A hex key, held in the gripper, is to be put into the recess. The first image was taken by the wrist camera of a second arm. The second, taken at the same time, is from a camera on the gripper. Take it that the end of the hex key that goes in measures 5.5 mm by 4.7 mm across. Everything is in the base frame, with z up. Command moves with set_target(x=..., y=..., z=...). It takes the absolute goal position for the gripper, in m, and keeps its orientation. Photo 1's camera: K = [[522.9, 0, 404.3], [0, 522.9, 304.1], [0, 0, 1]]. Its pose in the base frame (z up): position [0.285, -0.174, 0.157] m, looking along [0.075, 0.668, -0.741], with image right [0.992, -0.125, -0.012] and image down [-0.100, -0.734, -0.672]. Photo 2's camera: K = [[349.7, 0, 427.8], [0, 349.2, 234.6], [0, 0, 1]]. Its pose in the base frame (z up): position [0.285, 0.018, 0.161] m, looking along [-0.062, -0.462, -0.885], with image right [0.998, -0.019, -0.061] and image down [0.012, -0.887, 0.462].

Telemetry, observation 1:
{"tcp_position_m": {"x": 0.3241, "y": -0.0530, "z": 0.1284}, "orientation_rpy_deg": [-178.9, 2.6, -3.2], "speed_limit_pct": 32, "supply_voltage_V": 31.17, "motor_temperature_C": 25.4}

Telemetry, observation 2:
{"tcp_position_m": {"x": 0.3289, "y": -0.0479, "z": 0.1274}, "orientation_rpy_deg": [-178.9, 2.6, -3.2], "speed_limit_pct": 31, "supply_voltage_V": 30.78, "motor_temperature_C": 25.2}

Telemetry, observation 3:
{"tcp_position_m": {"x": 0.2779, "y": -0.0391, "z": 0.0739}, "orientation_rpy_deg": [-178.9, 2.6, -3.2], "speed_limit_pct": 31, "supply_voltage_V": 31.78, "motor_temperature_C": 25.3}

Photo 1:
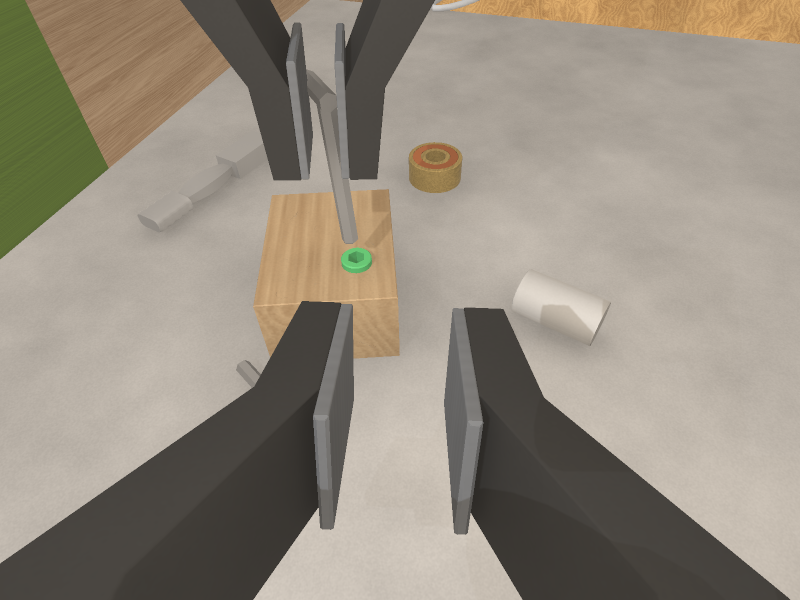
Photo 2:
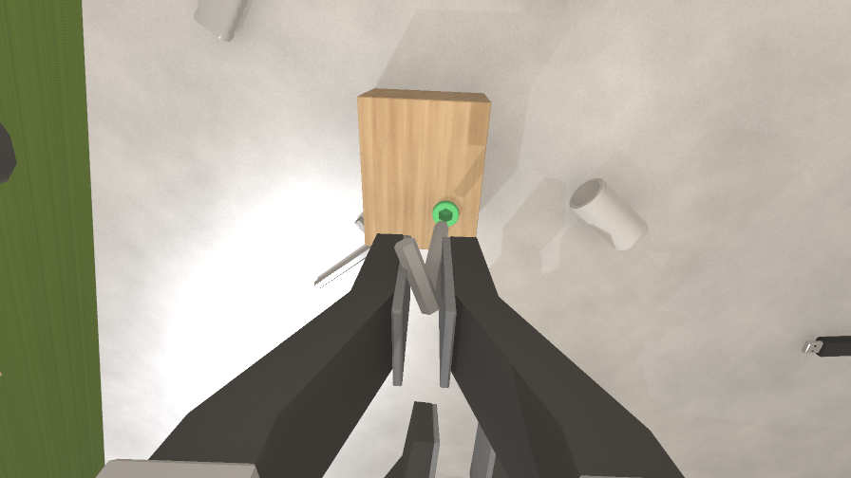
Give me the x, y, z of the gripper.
{"x": 0.2779, "y": -0.0391, "z": 0.0739}
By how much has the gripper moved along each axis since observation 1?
{"x": -0.0462, "y": 0.0139, "z": -0.0545}
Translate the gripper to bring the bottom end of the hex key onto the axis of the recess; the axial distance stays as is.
set_target(x=0.2792, y=-0.0383, z=0.0739)
